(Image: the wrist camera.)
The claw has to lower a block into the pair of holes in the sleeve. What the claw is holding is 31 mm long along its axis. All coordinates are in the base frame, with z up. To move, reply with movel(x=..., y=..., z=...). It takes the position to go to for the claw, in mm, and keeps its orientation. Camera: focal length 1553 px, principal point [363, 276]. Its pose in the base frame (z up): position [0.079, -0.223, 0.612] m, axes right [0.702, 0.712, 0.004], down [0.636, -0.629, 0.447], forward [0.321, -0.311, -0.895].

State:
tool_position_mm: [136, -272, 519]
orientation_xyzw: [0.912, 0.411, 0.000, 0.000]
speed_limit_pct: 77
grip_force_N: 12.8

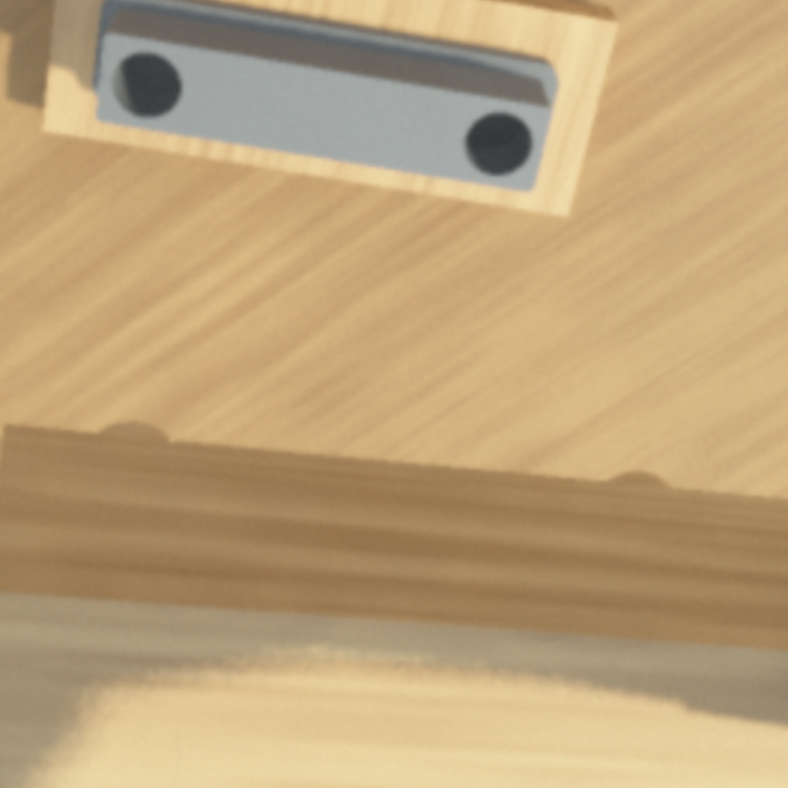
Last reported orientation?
[0.912, 0.411, 0.000, 0.000]

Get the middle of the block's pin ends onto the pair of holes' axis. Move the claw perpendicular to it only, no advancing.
movel(x=126, y=-271, z=519)
